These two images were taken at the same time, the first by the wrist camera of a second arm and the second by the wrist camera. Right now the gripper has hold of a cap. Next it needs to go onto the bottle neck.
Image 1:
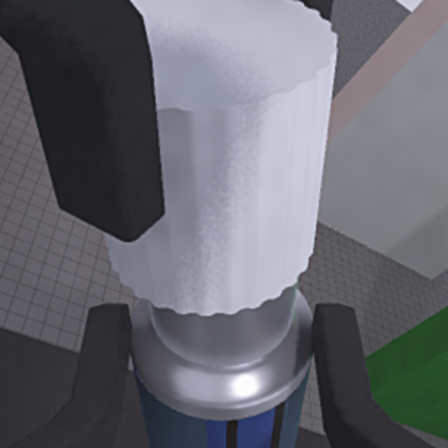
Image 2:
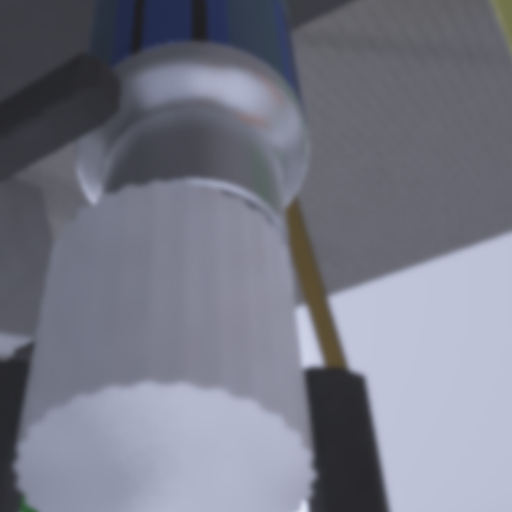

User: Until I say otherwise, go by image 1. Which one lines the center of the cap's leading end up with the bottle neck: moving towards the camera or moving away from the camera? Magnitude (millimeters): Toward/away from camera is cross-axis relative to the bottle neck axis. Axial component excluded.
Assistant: away, 2 mm
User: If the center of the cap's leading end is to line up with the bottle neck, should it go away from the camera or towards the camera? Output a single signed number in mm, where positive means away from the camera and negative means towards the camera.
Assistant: 2
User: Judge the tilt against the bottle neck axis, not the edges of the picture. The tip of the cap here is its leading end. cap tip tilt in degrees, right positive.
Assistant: 2
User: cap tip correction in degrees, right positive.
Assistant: -2
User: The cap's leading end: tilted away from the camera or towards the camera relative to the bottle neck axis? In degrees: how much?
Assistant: towards, 1 degree
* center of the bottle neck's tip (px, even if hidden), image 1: (221,243)
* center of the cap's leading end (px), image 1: (210,236)
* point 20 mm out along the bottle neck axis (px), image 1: (221,126)
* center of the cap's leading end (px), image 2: (169,278)
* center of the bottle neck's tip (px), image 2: (191,258)
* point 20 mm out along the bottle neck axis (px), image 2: (192,388)
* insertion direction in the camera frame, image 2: [0.03, -0.70, 0.72]
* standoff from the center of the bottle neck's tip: 4 mm
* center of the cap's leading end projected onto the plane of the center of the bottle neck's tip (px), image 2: (169,257)
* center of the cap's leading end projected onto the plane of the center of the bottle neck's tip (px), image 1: (211,254)
